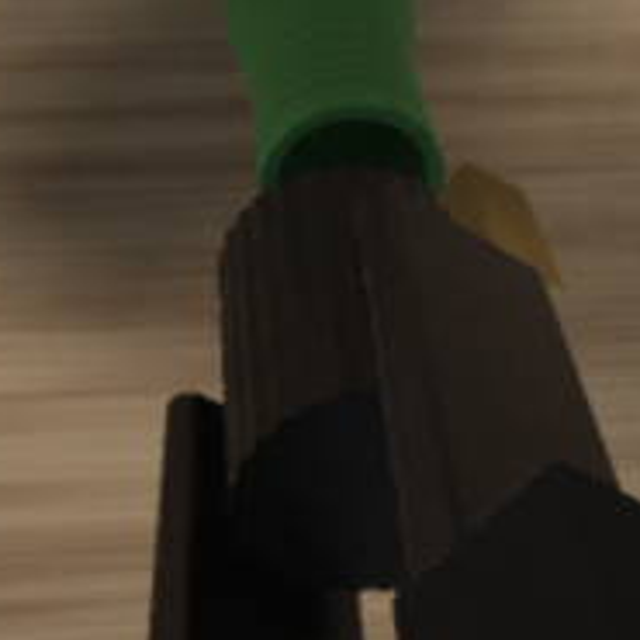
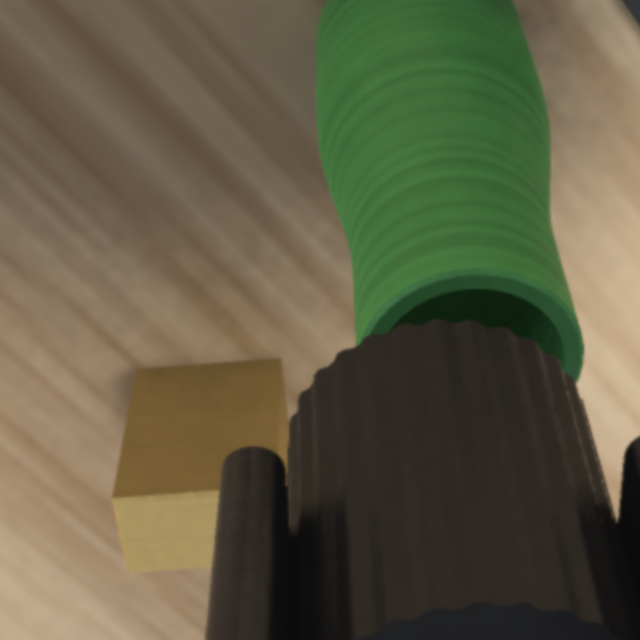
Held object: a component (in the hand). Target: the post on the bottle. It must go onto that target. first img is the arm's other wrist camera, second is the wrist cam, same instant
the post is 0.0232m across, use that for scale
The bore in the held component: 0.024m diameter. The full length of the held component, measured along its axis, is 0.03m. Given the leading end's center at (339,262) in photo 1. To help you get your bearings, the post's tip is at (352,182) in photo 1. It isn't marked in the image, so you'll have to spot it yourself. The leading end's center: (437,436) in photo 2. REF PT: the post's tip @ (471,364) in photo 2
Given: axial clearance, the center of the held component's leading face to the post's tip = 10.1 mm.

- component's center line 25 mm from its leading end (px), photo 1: (374,448)
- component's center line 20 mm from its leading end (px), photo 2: (461,618)
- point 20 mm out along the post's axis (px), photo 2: (495,516)
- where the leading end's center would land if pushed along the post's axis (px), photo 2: (429,365)
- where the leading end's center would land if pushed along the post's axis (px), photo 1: (330,204)

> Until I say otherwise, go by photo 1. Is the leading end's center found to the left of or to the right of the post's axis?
left

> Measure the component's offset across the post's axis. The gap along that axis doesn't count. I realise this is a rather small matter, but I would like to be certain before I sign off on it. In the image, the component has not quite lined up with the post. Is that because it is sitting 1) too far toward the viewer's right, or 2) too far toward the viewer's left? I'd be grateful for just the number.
2

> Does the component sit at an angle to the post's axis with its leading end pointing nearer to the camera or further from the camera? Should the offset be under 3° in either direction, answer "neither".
neither

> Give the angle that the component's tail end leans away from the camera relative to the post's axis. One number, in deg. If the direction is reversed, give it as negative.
0

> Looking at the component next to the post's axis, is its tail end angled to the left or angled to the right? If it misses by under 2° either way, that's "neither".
neither

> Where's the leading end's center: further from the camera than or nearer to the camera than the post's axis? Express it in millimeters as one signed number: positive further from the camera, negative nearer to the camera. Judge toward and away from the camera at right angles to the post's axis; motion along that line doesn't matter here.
2.9

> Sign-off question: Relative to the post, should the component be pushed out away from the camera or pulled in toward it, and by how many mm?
In toward the camera, 2.9 mm
